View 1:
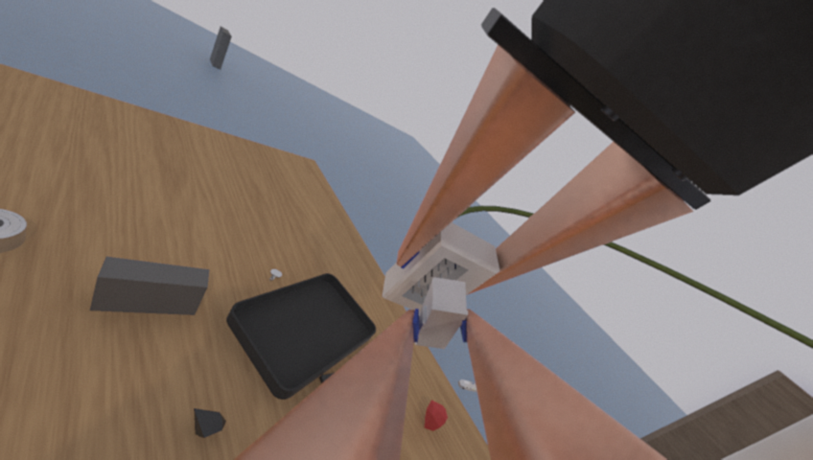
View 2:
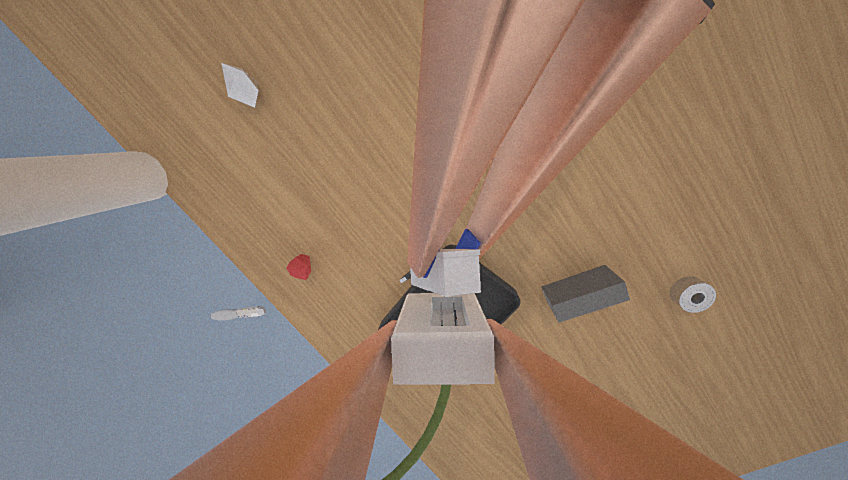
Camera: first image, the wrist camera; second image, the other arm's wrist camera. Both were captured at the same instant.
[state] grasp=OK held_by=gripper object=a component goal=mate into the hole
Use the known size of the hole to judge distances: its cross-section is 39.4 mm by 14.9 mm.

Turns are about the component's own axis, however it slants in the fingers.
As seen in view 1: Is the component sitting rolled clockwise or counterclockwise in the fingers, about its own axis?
Clockwise
